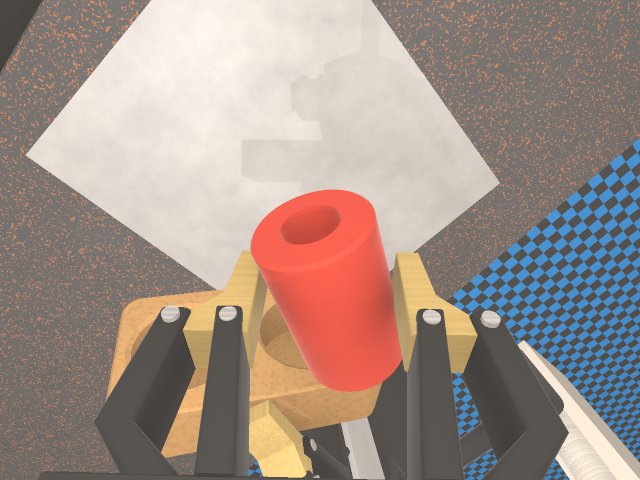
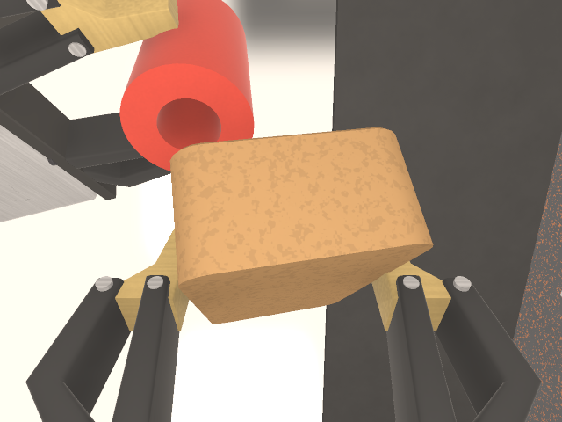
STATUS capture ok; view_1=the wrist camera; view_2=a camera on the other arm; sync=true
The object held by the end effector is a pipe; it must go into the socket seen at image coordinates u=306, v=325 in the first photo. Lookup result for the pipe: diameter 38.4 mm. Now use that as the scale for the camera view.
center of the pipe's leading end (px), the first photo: (354, 345)
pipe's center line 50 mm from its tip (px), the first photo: (318, 246)
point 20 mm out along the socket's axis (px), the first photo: (309, 294)
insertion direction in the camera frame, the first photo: [-0.08, 0.79, 0.61]
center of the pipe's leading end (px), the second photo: (189, 126)
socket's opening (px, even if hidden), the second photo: (280, 186)
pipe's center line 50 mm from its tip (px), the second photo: (197, 52)
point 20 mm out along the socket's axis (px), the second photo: (270, 134)
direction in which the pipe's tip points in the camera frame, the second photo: [0.11, 0.74, -0.66]
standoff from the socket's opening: 0.0171 m
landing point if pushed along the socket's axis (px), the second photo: (194, 177)
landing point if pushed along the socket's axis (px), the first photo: (348, 371)
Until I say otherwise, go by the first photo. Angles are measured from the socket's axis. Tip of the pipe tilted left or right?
Right
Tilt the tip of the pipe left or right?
Left
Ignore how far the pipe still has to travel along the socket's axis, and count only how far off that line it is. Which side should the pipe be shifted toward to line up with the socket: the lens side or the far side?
the far side
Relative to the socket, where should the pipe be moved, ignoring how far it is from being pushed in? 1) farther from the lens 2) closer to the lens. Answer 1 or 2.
1
